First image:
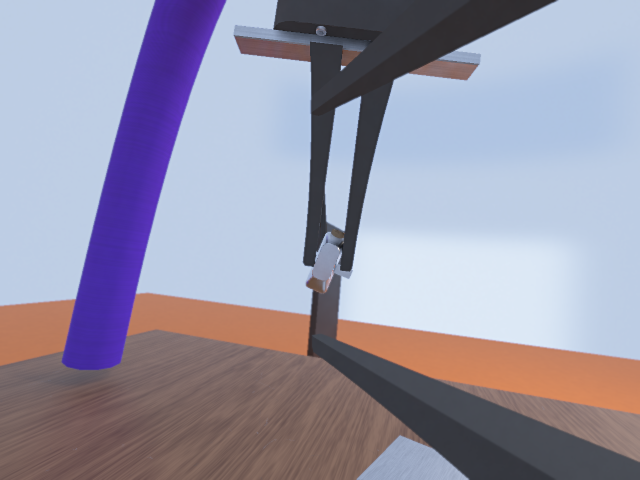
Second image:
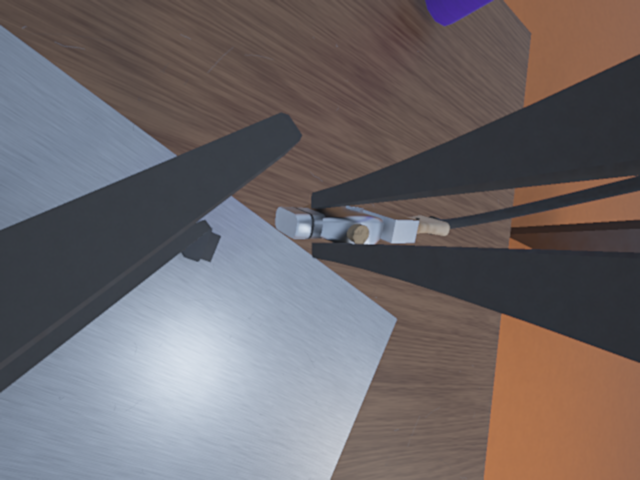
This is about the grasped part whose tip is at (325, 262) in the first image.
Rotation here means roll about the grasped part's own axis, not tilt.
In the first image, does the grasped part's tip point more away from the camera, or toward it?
Toward

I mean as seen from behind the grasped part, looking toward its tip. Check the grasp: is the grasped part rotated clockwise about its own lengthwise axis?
No
